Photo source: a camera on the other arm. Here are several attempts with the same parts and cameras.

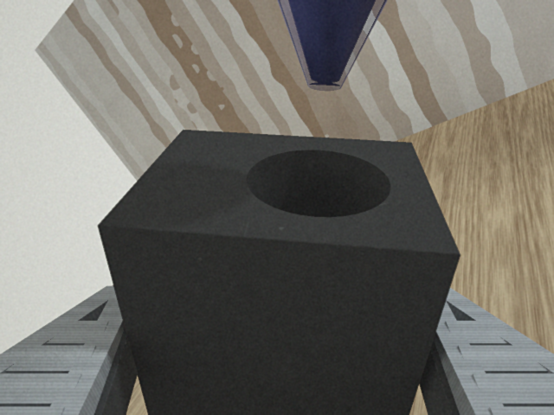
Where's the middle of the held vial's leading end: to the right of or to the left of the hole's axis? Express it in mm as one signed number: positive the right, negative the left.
0

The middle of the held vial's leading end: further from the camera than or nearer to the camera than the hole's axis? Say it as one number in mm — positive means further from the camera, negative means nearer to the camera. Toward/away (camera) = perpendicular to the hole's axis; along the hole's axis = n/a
0

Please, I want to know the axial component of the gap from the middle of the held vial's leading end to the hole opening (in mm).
12 mm

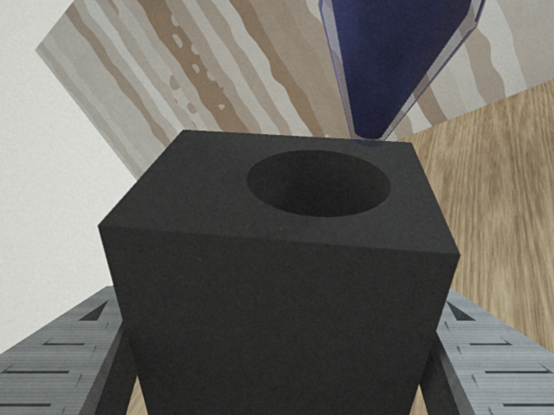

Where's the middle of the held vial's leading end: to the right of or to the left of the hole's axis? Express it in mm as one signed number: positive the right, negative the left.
5

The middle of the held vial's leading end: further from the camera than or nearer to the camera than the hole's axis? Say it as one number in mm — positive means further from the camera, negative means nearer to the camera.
-1

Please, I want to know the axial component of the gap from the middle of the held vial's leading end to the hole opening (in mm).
6 mm

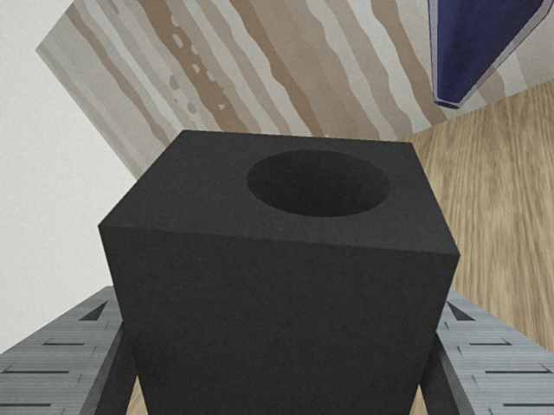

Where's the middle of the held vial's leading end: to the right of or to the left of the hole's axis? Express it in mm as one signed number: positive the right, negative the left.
15

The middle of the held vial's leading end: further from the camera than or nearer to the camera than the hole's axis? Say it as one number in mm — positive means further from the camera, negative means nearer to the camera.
18

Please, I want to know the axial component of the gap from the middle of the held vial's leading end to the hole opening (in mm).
6 mm

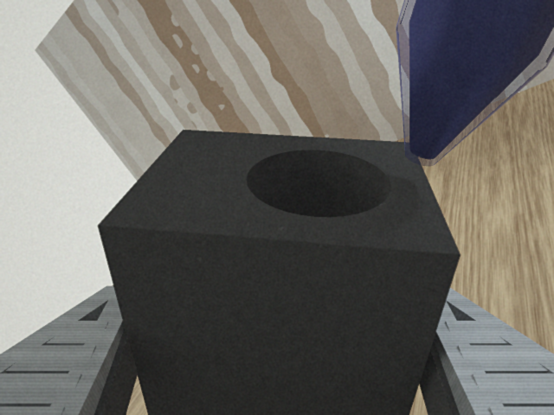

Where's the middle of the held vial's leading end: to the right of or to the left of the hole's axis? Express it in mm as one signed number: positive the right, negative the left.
12

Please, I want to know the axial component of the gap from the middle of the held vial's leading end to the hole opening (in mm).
3 mm

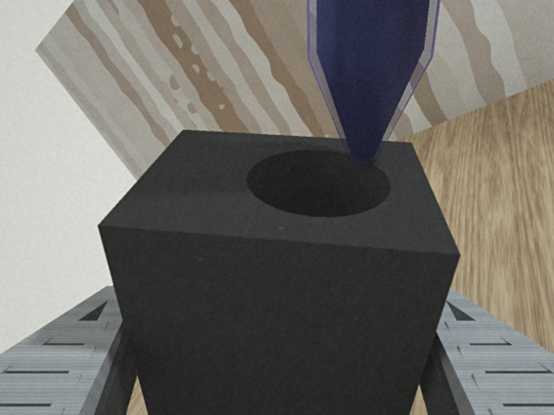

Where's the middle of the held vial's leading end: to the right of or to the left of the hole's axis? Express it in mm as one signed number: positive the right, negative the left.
6

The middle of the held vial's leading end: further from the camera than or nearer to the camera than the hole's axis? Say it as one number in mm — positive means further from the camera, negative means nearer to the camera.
6

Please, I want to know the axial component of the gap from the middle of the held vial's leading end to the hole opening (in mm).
0 mm

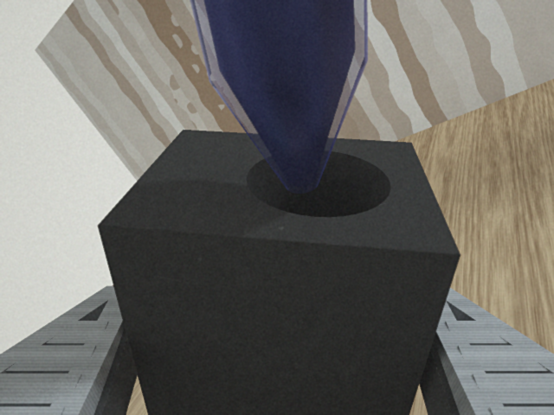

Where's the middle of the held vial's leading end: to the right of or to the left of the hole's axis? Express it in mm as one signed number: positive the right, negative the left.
-2

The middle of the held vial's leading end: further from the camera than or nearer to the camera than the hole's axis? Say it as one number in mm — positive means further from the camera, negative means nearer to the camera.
-5

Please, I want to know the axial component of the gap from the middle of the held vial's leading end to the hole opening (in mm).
2 mm

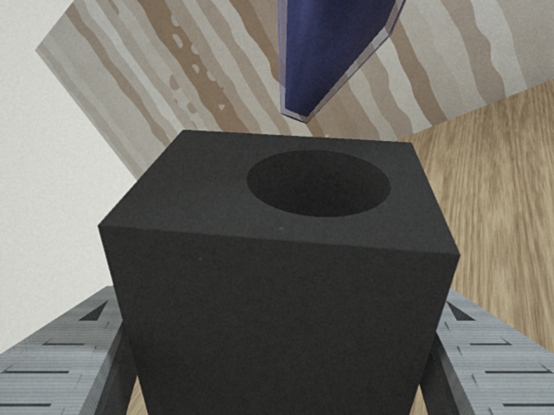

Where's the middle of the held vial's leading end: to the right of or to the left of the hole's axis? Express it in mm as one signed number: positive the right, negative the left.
-4

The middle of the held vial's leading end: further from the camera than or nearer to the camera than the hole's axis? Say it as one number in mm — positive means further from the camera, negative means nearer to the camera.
5

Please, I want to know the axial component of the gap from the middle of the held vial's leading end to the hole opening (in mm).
6 mm

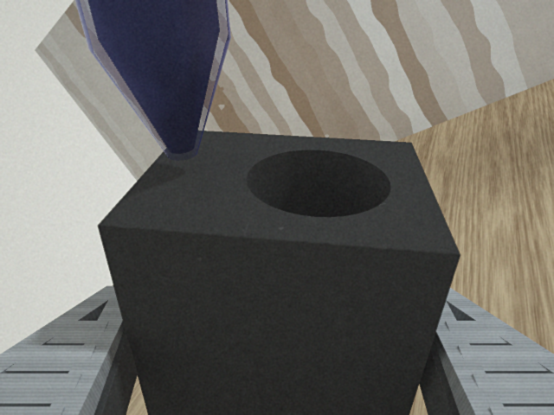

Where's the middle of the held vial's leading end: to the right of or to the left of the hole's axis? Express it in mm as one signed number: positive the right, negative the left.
-17

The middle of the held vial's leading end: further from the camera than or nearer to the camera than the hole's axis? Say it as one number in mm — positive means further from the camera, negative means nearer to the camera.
3

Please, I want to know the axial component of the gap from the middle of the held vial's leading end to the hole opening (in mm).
3 mm
